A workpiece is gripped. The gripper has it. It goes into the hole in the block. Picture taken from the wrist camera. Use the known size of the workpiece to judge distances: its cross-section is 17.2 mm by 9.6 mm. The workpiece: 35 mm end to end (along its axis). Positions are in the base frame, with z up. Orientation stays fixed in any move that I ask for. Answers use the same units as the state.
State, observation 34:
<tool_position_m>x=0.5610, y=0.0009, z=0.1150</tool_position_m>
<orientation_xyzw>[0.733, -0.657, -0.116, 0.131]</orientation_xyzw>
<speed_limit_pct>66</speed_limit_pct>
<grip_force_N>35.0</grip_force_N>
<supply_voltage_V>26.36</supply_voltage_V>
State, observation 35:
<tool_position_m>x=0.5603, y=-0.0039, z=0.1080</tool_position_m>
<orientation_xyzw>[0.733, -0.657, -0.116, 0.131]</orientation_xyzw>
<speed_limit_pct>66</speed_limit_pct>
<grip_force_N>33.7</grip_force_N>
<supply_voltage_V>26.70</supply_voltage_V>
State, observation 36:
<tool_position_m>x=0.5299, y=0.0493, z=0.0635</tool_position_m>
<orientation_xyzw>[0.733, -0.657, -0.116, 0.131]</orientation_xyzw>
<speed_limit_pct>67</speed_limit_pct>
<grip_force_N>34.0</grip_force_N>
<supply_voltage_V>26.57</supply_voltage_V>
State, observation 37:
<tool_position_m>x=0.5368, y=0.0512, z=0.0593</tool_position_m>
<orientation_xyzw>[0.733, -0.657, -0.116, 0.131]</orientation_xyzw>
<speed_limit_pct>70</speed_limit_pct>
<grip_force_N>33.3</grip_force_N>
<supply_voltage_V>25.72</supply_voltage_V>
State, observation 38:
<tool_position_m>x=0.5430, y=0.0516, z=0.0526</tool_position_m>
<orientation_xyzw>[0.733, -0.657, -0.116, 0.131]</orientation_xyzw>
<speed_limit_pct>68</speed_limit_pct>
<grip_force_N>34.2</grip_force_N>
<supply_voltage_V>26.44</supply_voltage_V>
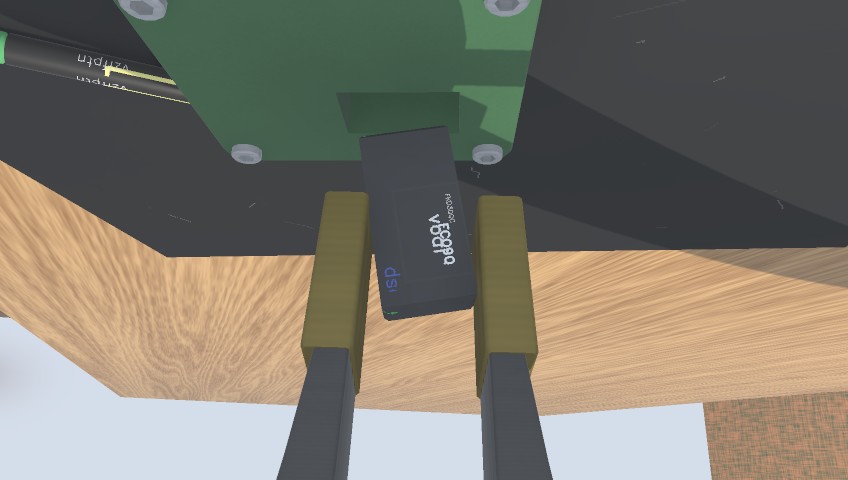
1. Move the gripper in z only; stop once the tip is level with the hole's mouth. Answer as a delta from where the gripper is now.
x=0.0000, y=0.0000, z=-0.0059
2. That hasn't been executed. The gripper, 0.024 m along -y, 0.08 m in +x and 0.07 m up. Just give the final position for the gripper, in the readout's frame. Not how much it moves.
x=0.6230, y=0.0276, z=0.1226
